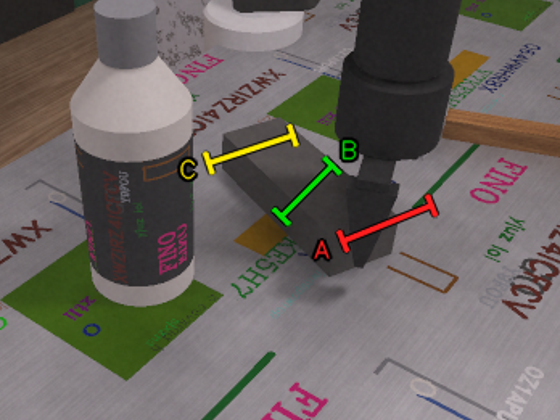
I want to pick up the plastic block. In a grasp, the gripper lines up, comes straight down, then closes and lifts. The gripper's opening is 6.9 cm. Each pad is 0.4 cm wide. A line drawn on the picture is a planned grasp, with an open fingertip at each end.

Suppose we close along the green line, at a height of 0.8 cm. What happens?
A finger hits the plastic block on the way in.
